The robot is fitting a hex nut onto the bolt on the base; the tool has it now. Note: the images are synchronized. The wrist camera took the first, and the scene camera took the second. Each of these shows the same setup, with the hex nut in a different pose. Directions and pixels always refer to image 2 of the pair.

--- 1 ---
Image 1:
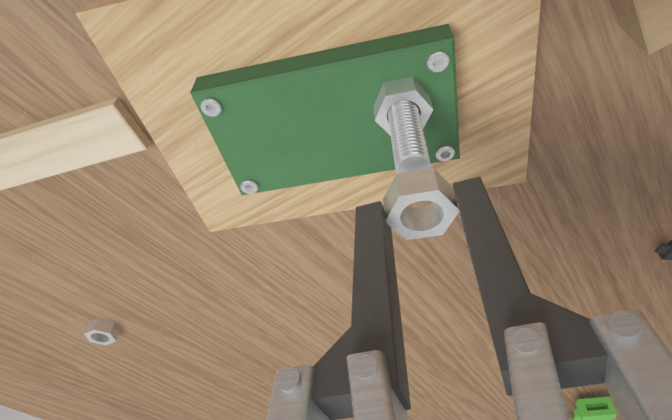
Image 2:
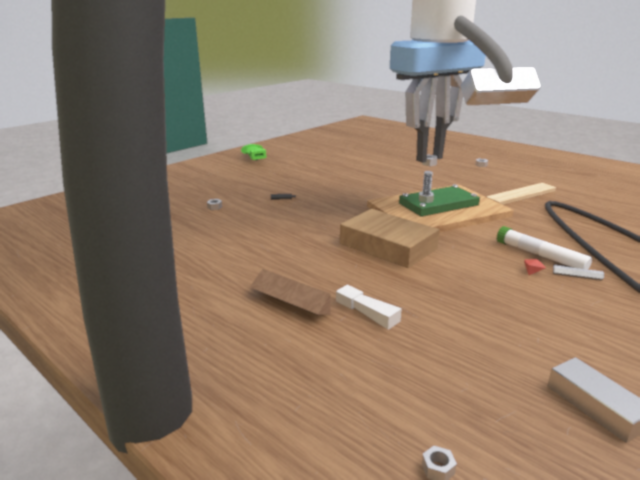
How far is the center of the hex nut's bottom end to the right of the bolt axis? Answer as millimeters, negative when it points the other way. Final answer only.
0
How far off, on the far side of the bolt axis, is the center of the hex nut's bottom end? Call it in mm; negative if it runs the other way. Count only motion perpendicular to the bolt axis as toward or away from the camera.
0
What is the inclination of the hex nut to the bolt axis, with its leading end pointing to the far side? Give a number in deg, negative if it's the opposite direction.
0.0
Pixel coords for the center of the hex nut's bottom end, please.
[429, 164]

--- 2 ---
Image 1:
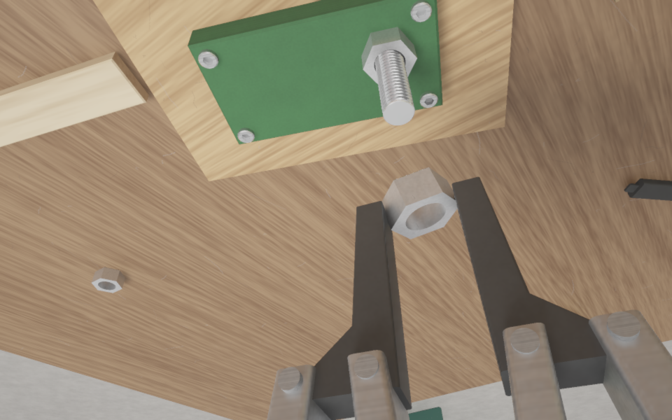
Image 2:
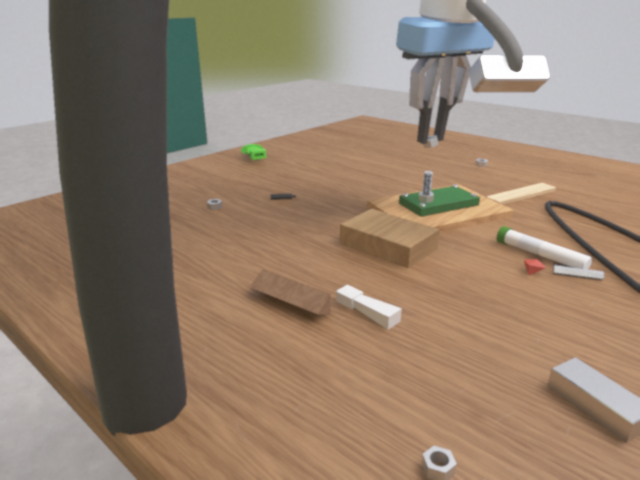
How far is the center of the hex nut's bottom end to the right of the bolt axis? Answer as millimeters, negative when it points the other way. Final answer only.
0
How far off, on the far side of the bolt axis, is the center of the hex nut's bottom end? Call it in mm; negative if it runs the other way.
0
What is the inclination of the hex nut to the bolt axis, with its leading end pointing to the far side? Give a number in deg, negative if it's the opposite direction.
3.5
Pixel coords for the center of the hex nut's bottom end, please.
[430, 145]

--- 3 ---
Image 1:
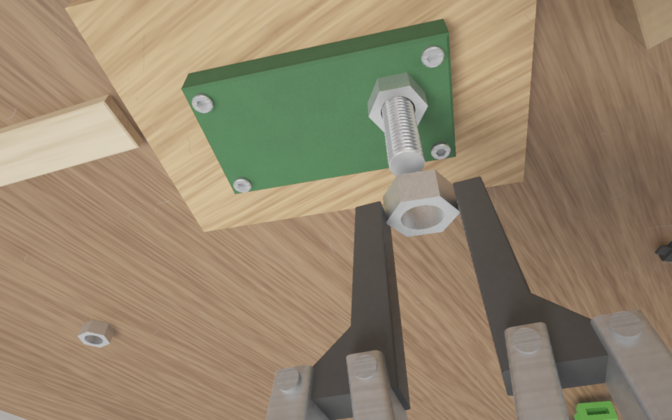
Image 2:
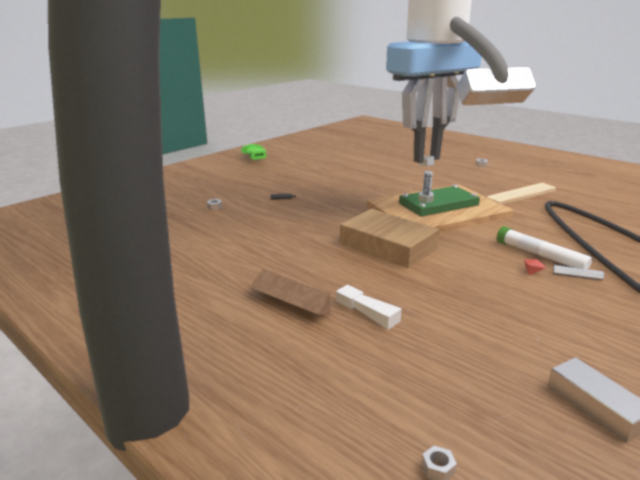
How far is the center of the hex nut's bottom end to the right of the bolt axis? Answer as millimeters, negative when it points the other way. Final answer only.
-3
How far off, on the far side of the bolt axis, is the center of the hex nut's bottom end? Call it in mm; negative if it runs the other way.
1
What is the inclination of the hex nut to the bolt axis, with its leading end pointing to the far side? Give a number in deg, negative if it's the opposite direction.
-8.9
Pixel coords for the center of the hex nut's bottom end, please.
[426, 164]

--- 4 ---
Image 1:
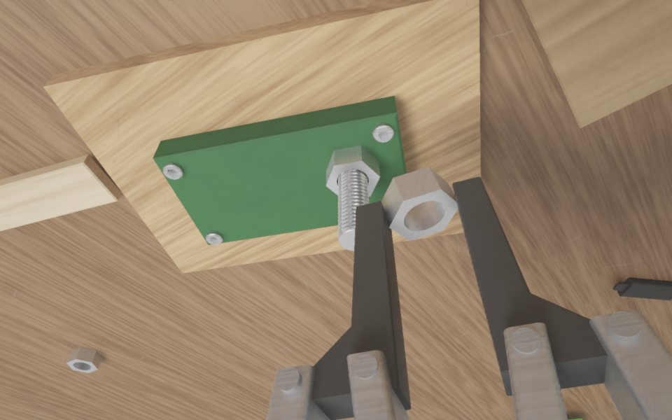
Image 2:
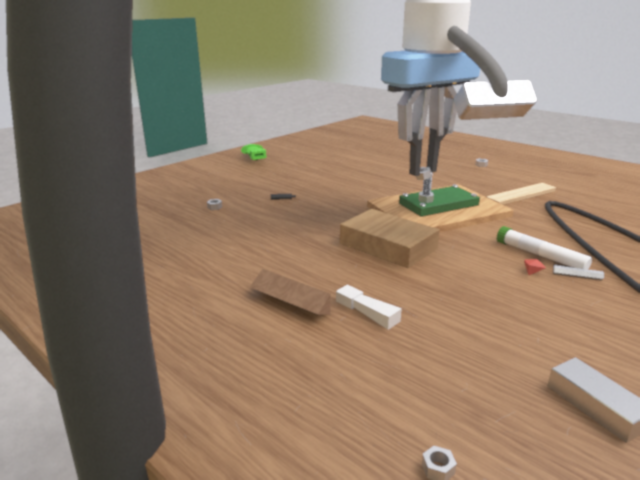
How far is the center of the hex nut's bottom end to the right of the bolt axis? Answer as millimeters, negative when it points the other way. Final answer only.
-5
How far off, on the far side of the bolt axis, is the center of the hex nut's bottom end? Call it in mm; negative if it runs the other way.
-25
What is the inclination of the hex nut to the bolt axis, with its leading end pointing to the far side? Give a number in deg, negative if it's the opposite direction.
3.4
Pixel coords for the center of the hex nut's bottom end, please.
[423, 177]
